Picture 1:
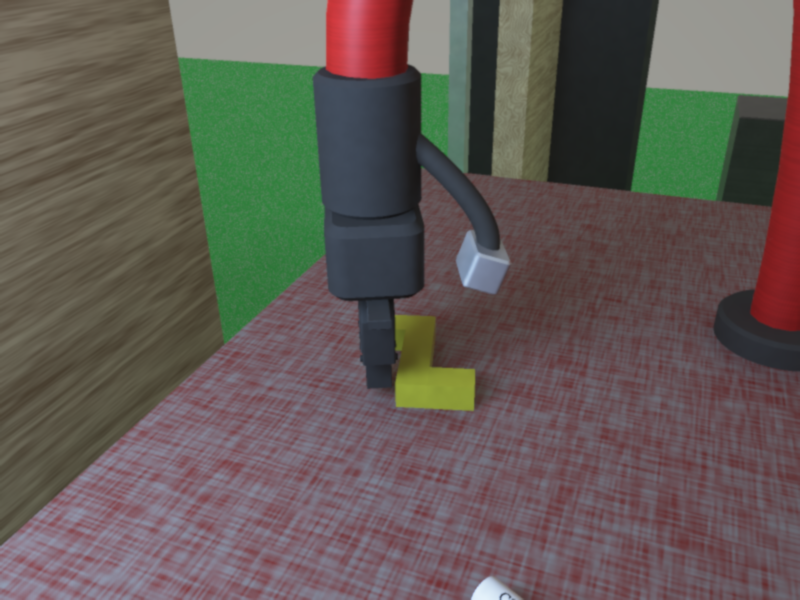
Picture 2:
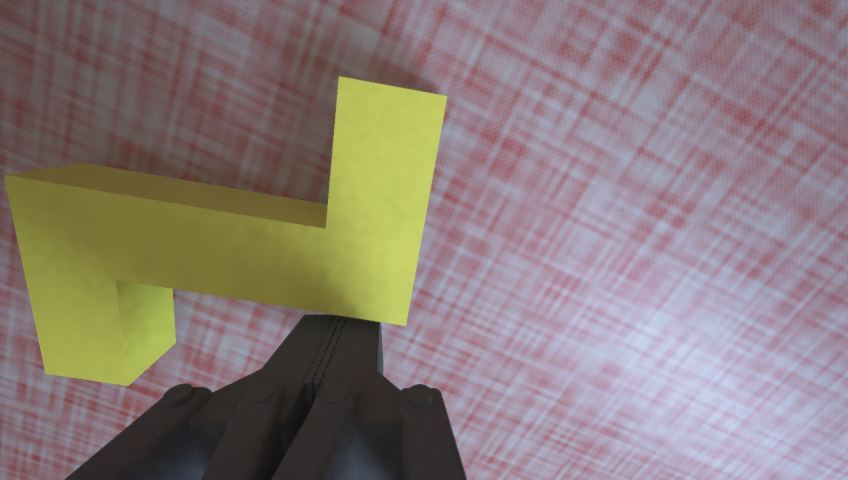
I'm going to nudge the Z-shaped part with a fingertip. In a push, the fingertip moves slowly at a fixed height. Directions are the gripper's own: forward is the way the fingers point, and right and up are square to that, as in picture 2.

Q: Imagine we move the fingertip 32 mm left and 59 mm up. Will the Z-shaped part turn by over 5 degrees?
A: Yes

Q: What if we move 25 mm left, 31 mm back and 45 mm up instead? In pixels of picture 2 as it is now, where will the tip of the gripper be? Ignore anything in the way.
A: (111, 212)

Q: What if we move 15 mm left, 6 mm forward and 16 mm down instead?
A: (304, 375)
